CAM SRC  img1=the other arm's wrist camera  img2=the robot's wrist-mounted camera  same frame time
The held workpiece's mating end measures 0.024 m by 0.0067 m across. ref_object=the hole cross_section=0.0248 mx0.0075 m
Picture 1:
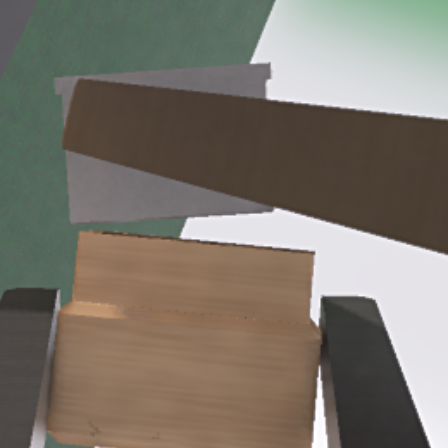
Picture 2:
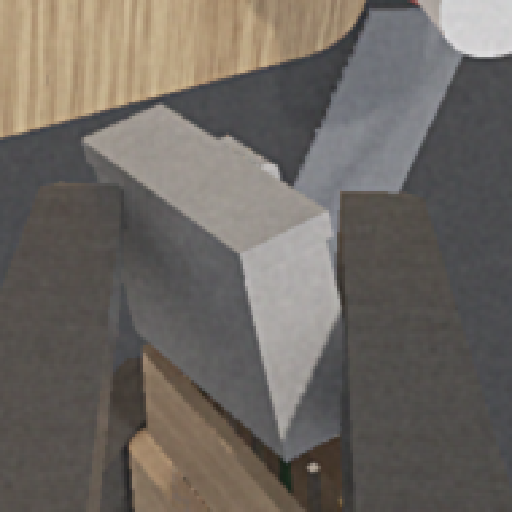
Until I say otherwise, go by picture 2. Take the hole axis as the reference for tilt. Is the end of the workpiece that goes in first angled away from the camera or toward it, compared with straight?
toward
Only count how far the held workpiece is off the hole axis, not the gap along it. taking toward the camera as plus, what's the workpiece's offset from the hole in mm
-1.9 mm
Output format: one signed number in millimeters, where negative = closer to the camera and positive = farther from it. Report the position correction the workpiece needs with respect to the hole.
-1.9
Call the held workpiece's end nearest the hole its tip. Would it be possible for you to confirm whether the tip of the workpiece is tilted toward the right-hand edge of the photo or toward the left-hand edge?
It is tilted toward the right-hand edge.
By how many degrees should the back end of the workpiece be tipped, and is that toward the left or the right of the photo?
9°, toward the right.
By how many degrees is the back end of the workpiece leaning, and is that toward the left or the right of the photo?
9°, toward the left.
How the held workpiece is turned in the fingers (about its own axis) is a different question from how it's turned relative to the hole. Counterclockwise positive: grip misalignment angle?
+31°
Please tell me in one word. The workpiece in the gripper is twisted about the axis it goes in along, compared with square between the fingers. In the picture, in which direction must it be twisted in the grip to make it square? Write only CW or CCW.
CW
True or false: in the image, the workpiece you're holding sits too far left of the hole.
True
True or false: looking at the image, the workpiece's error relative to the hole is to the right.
False
